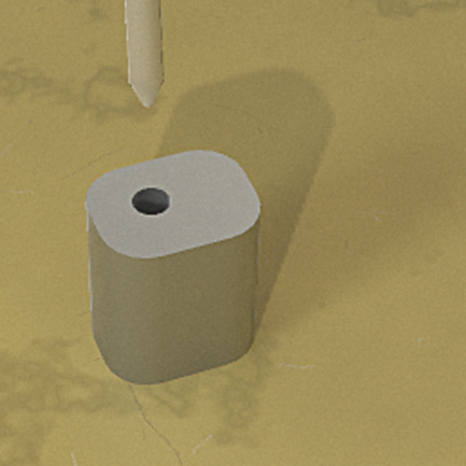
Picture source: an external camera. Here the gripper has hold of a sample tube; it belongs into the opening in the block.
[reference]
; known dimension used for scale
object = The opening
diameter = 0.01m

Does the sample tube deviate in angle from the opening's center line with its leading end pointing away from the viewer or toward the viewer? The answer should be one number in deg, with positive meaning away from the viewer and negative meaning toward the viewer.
-4
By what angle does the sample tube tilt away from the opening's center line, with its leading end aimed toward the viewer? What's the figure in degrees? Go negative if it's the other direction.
+4
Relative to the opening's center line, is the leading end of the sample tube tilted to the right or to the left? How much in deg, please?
Right, 2°
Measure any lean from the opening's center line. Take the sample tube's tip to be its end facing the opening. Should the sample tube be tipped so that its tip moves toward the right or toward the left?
Its tip should move toward the left.
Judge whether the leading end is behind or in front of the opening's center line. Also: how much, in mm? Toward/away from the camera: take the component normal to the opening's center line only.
Behind, 2 mm
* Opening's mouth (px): (151,201)
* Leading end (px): (147,104)
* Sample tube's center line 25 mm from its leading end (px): (143,20)
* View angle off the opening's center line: 45°
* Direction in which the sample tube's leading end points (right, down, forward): [0.03, 0.71, 0.70]
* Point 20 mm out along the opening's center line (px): (150,144)
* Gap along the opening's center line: 32 mm
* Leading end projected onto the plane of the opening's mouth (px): (148,196)
